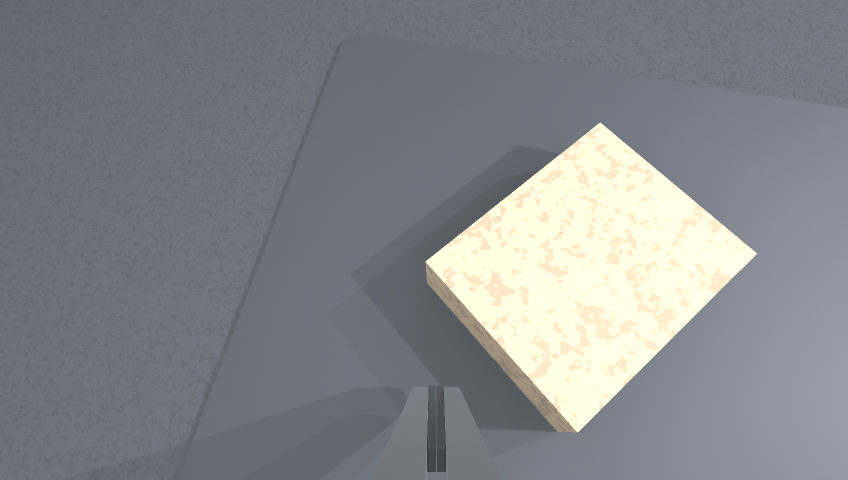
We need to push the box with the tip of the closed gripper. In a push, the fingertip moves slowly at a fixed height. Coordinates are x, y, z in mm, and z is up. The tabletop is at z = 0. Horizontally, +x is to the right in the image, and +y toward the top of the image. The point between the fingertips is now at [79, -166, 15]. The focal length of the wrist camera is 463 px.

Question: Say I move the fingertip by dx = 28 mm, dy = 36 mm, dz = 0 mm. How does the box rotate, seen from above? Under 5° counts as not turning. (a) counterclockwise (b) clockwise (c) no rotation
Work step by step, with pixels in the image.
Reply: The push goes from [436, 395] to [511, 292].
In the image, it goes mostly up.
The center of mass is at [579, 269].
The push's line passes left of the center of mass.
Pushing up, left of the center of mass, turns it clockwise.
Answer: b
